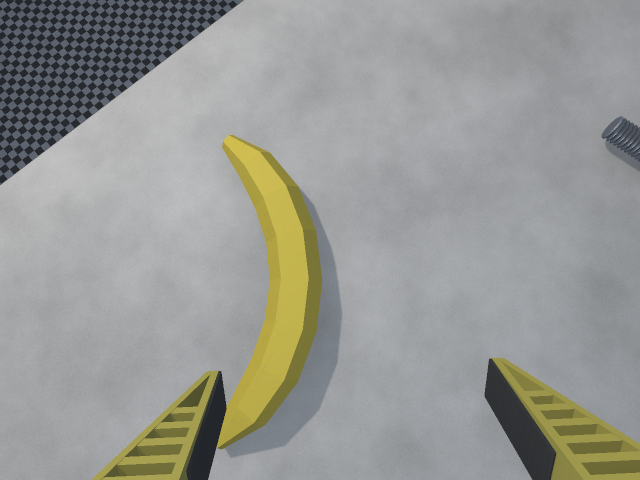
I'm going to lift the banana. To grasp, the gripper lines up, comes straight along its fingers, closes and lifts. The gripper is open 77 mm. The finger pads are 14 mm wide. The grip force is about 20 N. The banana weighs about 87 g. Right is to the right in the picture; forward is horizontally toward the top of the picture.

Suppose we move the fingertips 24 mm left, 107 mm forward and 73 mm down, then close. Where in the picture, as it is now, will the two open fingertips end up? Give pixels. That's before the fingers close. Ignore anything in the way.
[218, 144] and [367, 138]

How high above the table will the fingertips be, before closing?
52 mm

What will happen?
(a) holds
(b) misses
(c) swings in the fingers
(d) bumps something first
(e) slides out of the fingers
b
